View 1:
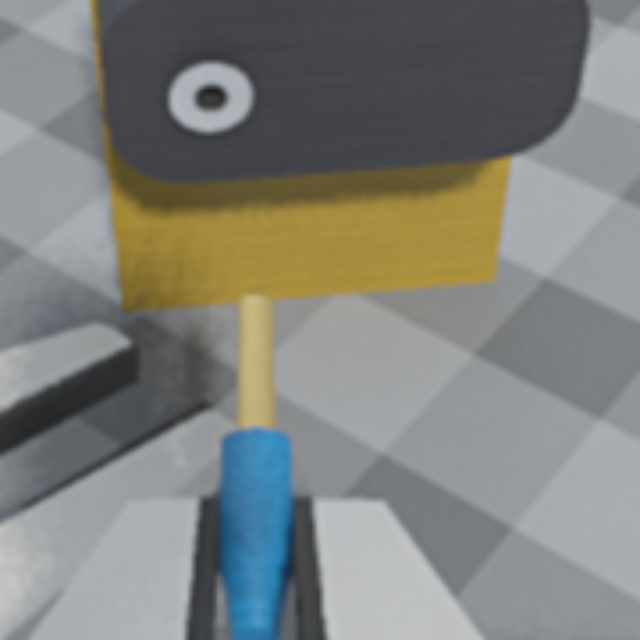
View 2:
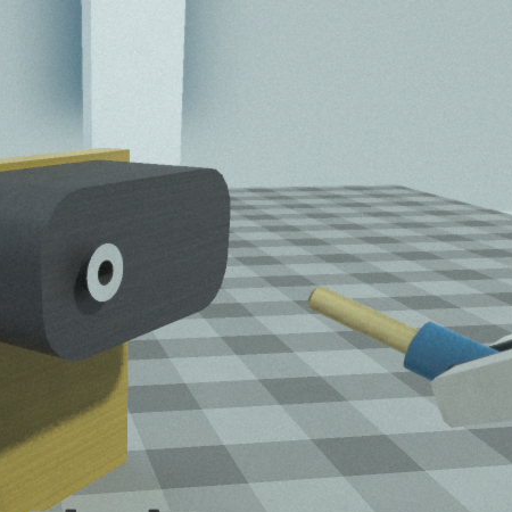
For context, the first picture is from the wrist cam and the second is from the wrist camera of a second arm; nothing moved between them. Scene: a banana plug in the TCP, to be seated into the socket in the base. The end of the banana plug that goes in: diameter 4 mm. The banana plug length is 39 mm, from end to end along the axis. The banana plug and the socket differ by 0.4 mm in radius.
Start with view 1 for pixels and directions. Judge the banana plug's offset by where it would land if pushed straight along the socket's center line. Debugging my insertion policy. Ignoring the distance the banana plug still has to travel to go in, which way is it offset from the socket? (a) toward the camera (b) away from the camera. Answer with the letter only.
a

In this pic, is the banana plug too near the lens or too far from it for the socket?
Too near

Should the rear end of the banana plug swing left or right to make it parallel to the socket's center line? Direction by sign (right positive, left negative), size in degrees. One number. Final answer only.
7.1

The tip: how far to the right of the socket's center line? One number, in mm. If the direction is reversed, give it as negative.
2

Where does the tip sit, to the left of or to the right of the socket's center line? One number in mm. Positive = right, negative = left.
2

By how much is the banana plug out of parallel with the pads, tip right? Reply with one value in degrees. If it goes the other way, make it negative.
0.0

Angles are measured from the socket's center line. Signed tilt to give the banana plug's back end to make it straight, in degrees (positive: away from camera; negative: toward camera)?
-12.3°

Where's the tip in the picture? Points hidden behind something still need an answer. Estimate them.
(256, 299)

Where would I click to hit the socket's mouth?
(210, 98)

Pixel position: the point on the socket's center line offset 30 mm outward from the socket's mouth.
(232, 250)

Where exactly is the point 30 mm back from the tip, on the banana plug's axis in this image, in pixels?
(256, 551)

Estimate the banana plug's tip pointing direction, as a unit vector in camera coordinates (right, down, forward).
[0.00, -0.84, 0.54]

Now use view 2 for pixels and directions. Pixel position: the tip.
(313, 296)

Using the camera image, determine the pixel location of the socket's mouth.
(105, 272)

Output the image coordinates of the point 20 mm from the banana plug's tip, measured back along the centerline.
(430, 351)

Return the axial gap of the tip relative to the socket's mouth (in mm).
40 mm

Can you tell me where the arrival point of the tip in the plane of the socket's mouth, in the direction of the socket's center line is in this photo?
(111, 261)

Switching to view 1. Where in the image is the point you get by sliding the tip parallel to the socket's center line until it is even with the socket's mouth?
(223, 86)
